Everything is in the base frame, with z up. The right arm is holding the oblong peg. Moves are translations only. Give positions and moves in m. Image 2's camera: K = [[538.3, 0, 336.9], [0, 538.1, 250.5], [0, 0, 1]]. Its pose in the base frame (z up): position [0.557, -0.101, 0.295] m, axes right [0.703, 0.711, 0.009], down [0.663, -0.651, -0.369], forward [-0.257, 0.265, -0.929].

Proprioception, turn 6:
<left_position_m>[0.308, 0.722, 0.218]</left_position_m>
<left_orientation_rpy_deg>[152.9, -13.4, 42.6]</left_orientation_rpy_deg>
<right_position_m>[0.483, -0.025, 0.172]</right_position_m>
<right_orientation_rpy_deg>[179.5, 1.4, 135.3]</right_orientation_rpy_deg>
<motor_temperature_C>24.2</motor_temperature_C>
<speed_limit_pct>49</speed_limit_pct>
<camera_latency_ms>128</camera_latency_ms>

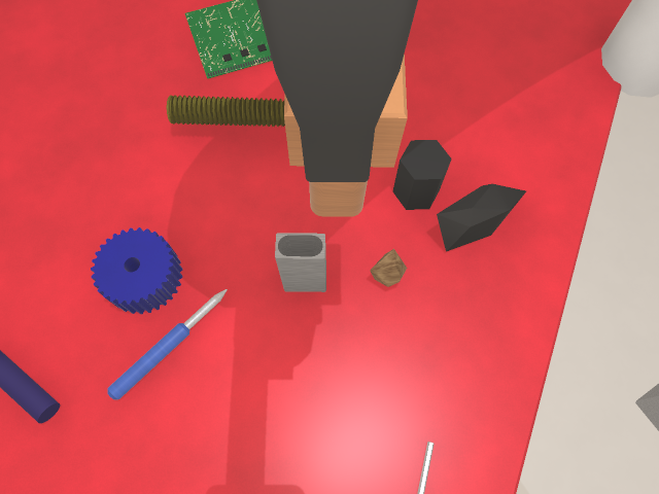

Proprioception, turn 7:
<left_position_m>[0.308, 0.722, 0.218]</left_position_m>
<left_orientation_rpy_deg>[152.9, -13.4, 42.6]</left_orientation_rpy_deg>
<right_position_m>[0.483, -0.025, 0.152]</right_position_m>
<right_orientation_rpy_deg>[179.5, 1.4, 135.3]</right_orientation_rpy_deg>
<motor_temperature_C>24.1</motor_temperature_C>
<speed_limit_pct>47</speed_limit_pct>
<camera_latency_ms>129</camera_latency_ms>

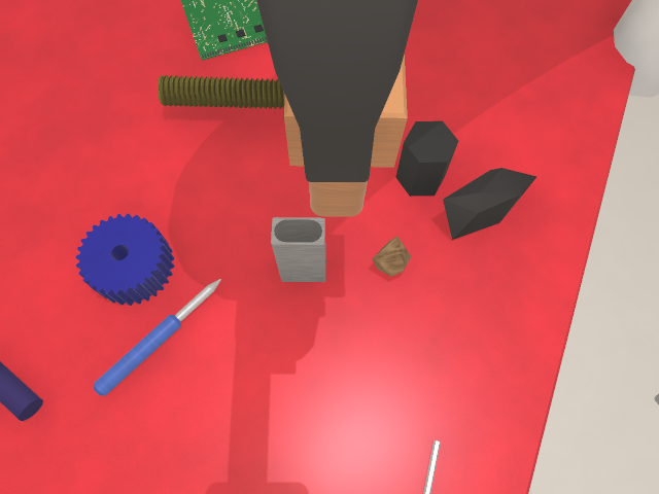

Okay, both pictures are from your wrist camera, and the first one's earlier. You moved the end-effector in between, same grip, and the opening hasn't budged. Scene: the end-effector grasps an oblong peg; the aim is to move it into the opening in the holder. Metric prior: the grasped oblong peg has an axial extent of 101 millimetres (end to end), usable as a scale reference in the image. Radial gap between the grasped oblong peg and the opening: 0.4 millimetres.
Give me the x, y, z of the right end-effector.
[0.483, -0.025, 0.152]
